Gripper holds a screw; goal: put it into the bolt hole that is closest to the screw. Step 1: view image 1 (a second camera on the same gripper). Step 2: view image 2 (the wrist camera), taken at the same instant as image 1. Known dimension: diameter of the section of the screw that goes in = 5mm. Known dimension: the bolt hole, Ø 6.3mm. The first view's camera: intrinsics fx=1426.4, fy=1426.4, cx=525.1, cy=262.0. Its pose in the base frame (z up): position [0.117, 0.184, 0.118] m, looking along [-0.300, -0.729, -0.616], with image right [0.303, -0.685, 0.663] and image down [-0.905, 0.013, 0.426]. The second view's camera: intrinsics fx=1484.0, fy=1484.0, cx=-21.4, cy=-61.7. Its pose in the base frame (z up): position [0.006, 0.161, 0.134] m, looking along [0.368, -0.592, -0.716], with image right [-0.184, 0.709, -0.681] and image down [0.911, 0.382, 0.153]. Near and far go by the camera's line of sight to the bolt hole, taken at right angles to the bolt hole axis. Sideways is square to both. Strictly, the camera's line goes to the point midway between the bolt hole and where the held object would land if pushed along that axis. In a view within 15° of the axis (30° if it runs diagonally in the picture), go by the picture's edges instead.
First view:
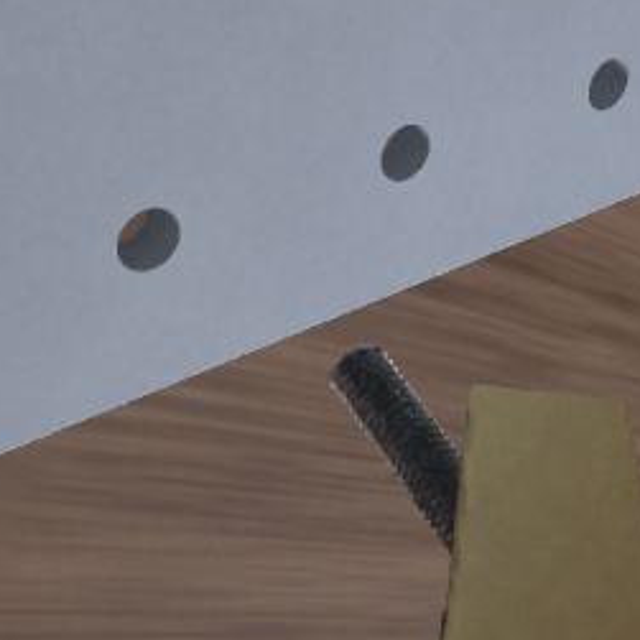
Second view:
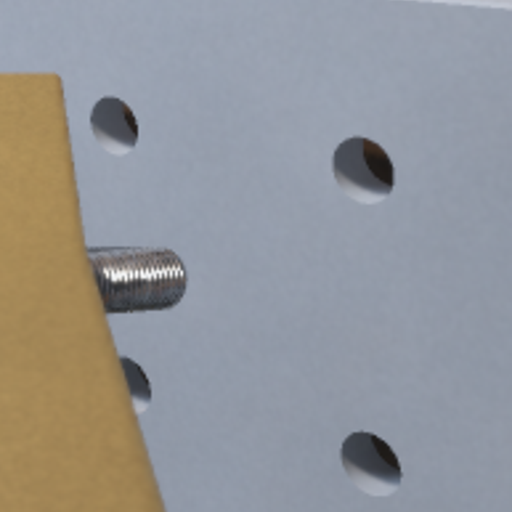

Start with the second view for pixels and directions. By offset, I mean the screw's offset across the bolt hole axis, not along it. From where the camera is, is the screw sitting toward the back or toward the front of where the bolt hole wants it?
back

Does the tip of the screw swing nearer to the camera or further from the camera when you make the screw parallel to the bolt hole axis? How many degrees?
nearer, 13°

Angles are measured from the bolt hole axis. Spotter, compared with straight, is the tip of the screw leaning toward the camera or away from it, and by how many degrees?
Away from the camera, 13°

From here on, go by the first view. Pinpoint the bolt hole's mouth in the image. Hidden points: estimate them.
x=148, y=240

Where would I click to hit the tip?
x=354, y=364

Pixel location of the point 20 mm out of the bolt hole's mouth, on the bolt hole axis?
x=271, y=342

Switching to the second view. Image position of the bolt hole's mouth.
x=363, y=170

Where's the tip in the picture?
x=162, y=277

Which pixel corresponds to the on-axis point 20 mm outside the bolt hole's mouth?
x=243, y=234

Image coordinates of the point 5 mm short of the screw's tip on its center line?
x=127, y=279

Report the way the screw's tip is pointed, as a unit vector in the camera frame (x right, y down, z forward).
[0.63, 0.15, 0.76]

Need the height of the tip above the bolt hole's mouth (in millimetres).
28.2 mm

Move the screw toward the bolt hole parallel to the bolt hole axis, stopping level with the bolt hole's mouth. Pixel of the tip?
x=340, y=182

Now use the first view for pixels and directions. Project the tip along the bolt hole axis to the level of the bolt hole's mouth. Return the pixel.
x=170, y=217
